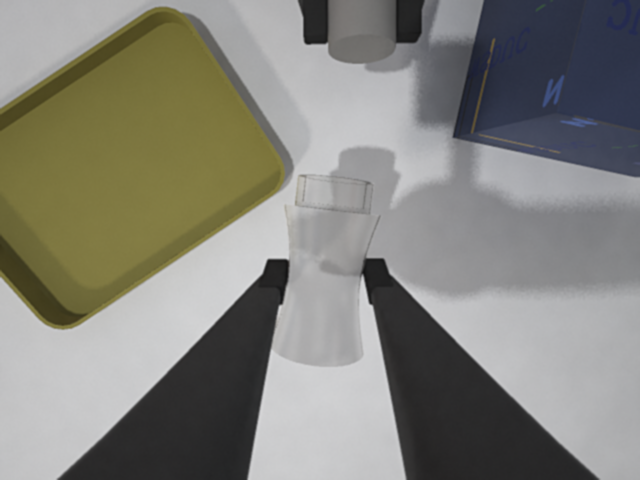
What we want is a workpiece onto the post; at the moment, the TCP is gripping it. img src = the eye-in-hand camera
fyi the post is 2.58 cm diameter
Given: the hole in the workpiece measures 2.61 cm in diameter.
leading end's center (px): (336, 179)
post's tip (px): (361, 50)
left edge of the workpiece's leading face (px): (298, 175)
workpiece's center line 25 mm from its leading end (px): (329, 238)
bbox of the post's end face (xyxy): [328, 34, 395, 63]
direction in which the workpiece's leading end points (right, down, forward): [0.12, -0.99, -0.08]
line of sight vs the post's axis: 67°
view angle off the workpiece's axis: 86°
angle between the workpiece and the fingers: 72°
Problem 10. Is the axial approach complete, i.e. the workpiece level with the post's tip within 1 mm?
no
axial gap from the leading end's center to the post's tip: 49 mm
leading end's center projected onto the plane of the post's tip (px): (335, 60)
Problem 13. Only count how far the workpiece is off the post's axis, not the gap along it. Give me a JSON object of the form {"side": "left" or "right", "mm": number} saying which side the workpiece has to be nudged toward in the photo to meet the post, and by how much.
{"side": "right", "mm": 10}
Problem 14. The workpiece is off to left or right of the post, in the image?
Left
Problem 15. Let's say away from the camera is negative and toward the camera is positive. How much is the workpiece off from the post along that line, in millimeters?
-9 mm
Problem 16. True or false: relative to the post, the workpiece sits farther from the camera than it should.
True
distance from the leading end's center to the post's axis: 13 mm
